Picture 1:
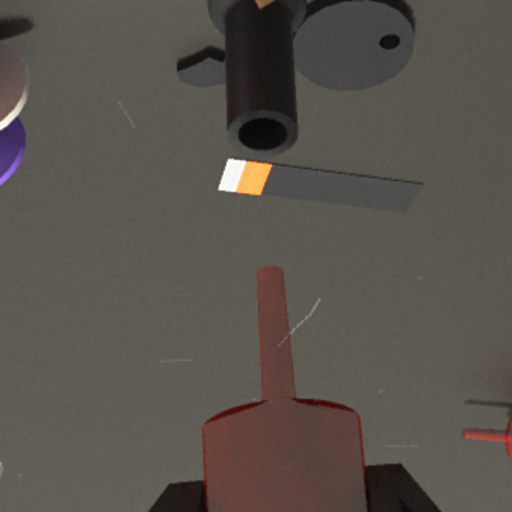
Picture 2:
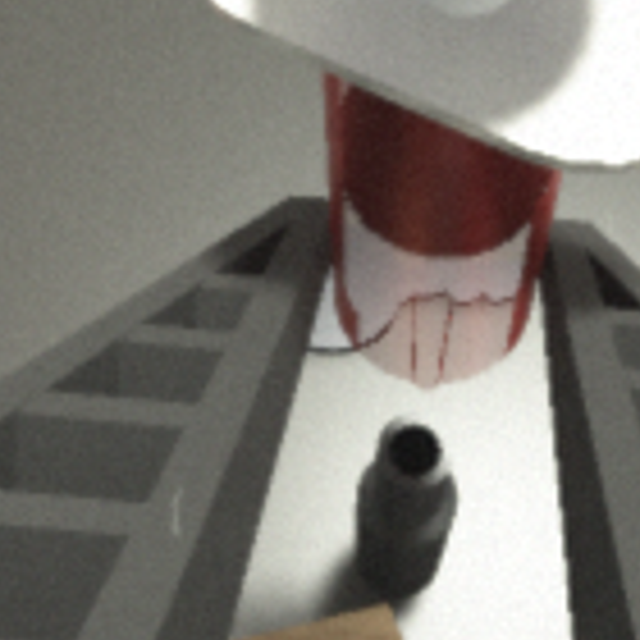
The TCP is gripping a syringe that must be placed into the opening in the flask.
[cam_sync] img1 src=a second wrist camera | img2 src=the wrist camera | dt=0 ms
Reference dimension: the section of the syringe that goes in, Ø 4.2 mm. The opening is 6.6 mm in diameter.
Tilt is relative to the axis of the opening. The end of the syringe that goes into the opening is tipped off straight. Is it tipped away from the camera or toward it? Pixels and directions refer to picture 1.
toward
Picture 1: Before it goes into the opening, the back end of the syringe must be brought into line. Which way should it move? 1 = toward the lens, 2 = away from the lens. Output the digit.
1
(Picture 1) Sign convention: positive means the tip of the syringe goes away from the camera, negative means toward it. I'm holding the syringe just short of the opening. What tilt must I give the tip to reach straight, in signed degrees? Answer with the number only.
3
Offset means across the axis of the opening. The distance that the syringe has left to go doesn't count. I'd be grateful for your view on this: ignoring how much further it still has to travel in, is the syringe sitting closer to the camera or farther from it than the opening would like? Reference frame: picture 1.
farther
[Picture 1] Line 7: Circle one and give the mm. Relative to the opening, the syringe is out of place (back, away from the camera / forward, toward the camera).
Back, away from the camera, 2.5 mm
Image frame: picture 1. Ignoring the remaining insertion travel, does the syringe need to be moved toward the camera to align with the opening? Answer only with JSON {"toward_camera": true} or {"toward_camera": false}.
{"toward_camera": true}
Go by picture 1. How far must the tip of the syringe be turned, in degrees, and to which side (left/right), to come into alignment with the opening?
2 degrees, right
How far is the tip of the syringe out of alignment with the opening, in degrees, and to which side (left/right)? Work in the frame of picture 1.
2 degrees, left
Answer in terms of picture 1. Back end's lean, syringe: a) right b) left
a
